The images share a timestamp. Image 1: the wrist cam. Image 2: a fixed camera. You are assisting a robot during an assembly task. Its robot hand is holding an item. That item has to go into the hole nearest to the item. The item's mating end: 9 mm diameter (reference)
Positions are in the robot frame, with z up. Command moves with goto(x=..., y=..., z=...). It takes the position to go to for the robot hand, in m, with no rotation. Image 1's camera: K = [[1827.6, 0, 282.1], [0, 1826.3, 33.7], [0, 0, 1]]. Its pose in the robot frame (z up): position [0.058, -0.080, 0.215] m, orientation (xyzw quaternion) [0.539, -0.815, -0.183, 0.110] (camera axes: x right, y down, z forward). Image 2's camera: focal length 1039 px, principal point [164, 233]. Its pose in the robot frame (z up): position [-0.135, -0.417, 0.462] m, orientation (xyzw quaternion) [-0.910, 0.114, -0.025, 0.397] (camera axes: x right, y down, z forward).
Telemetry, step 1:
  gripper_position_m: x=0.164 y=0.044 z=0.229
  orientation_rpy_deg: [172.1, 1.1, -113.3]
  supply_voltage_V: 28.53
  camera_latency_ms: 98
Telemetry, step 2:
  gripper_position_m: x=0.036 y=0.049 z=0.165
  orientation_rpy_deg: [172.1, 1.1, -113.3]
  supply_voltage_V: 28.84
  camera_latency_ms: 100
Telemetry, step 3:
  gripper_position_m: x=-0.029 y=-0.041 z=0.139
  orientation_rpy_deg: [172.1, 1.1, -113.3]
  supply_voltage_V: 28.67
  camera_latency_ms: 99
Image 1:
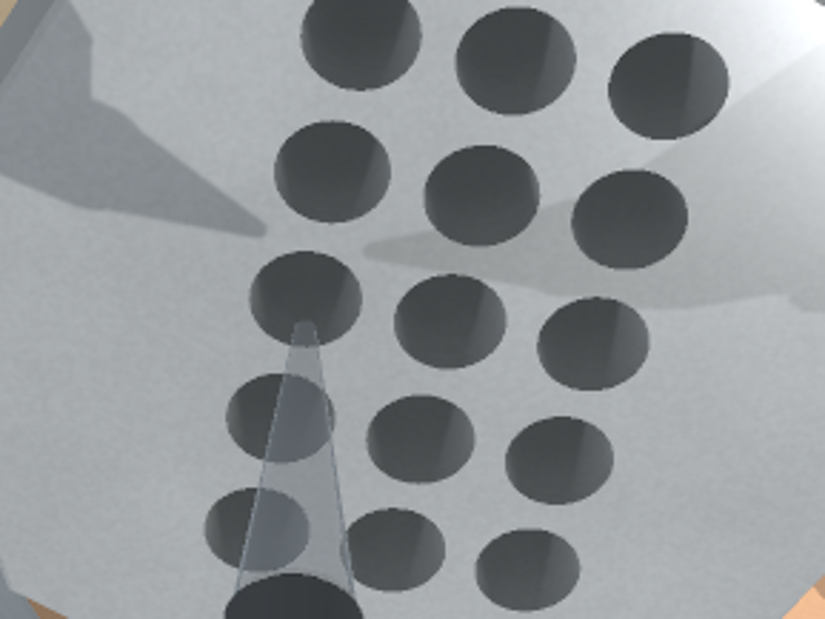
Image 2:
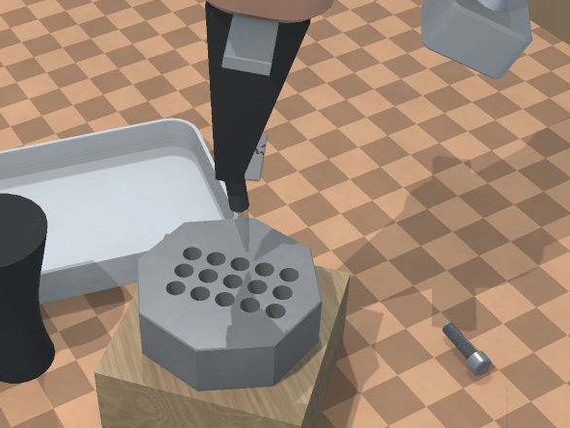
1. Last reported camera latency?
99 ms
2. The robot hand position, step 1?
x=0.164 y=0.044 z=0.229
